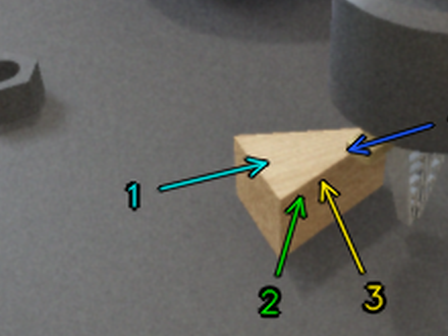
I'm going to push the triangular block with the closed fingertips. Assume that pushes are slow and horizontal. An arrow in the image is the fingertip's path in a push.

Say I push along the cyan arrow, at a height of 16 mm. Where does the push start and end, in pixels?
From (160, 188) to (265, 163)

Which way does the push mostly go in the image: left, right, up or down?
right

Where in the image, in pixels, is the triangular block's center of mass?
(302, 182)

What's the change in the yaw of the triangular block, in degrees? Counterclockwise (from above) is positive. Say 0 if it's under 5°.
-34
